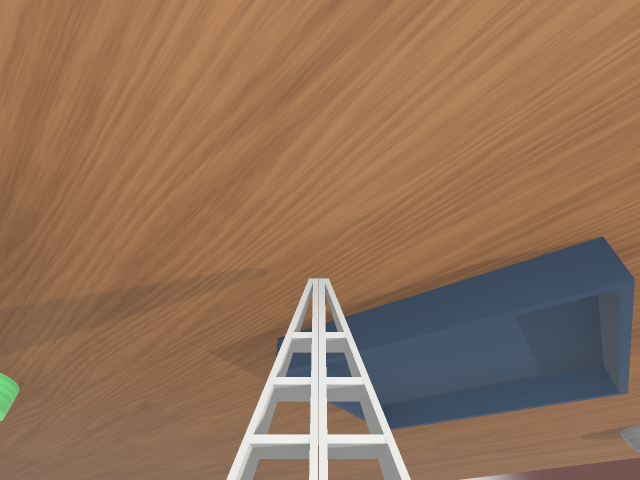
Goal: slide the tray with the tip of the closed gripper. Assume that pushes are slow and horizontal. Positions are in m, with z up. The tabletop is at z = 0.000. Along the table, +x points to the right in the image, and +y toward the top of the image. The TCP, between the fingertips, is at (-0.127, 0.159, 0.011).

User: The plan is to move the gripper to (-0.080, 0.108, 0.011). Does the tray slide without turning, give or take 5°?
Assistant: Yes.

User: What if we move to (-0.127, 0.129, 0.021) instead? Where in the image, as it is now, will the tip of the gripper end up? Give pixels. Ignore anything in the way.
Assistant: (319, 346)

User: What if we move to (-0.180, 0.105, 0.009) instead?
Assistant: (207, 345)
